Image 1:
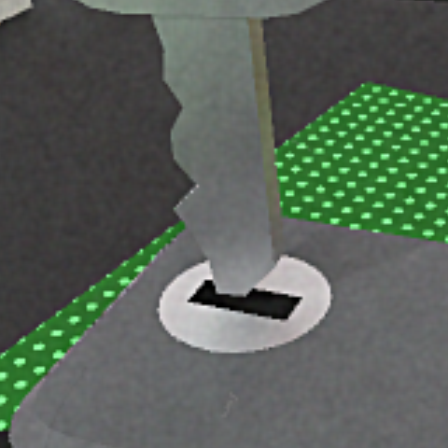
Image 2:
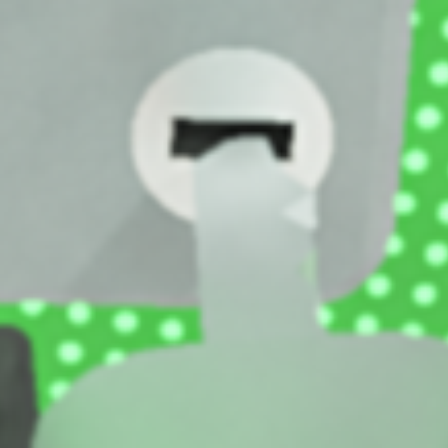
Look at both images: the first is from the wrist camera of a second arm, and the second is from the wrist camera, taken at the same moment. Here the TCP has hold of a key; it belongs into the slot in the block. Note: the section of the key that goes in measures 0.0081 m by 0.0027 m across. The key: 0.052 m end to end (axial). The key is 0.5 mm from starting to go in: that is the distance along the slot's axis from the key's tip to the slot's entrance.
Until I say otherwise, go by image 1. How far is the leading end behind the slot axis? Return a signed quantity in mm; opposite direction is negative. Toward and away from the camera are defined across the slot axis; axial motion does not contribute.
1.4
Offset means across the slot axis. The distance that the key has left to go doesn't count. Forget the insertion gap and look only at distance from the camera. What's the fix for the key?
Move it toward the camera.
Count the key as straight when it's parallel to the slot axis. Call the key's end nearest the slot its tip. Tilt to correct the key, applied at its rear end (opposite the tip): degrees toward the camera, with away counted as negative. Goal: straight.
2.2°
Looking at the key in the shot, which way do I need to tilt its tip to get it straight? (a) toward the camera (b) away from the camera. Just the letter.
b
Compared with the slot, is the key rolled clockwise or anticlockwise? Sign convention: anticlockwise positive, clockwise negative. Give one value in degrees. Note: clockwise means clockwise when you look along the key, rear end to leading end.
5.3
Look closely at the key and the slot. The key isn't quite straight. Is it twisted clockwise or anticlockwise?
anticlockwise
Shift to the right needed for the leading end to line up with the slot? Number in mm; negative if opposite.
0.5
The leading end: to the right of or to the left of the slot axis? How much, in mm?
Left, 0.5 mm
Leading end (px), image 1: (236, 286)
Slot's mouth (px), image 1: (244, 300)
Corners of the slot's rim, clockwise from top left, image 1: (205, 279), (303, 297), (286, 321), (187, 302)
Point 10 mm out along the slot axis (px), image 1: (233, 194)
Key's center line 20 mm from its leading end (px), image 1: (208, 60)
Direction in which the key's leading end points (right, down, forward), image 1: [0.09, 0.88, 0.46]
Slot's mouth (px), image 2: (232, 139)
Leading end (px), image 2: (248, 155)
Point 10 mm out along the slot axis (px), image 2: (236, 211)
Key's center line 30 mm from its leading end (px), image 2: (281, 428)
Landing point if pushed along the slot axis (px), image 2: (248, 152)
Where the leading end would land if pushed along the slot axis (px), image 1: (237, 291)
